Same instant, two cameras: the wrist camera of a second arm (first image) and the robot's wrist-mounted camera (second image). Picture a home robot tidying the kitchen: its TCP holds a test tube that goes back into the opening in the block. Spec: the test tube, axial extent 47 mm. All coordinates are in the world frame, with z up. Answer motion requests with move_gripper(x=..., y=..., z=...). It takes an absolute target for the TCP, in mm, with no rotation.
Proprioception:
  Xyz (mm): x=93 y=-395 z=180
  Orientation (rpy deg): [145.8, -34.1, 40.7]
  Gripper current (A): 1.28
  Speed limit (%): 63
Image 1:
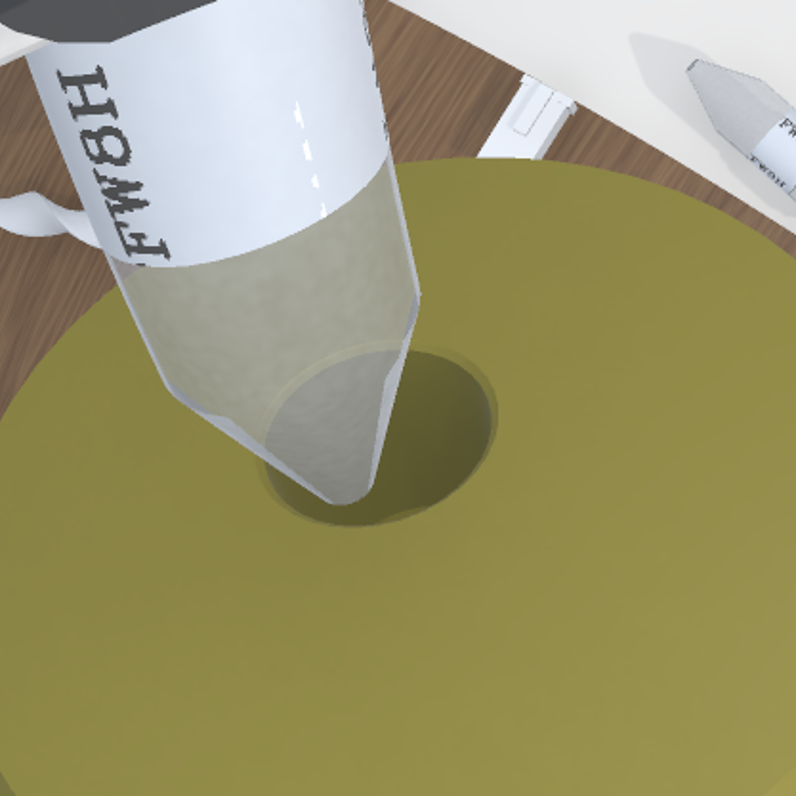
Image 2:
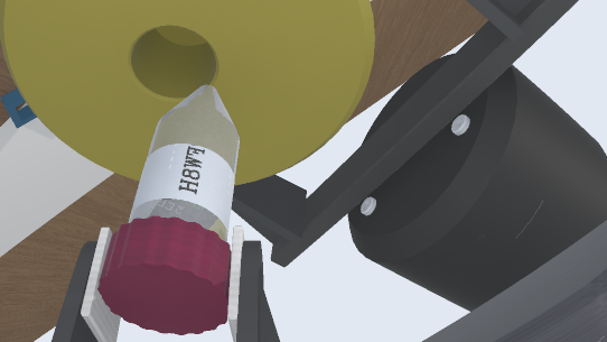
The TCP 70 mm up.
move_gripper(x=93, y=-395, z=250)
